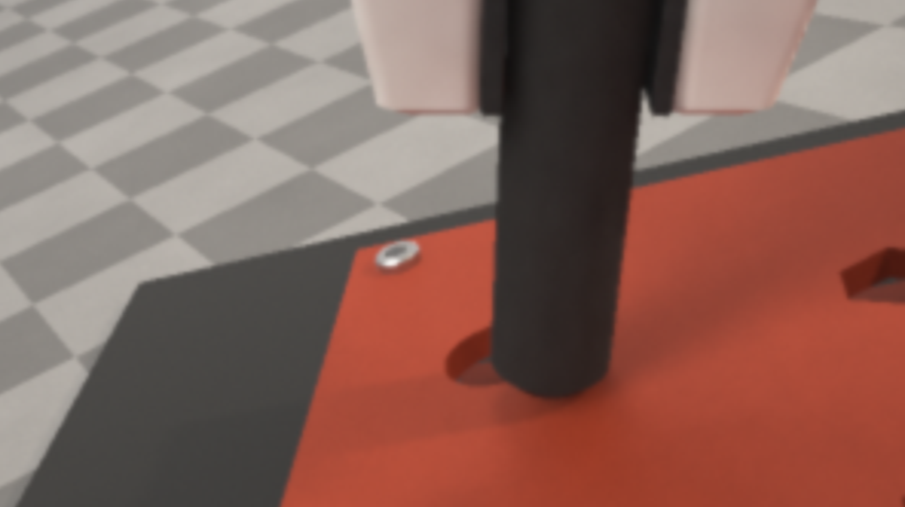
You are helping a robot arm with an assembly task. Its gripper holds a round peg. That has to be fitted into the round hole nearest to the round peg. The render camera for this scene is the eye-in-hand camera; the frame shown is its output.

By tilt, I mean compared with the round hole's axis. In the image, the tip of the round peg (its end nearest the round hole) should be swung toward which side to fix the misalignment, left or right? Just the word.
right
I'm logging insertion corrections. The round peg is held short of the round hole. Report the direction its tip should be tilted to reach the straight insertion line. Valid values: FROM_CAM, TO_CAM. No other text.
TO_CAM
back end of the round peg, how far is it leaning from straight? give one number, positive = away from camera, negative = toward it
-8°
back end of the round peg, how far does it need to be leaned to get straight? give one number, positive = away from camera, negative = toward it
+8°
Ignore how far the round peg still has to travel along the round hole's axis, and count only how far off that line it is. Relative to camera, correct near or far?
Far
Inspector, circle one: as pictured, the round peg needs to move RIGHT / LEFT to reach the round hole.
Left
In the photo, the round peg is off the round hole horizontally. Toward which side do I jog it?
The left side
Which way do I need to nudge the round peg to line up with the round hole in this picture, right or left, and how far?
Left, 3.5 mm
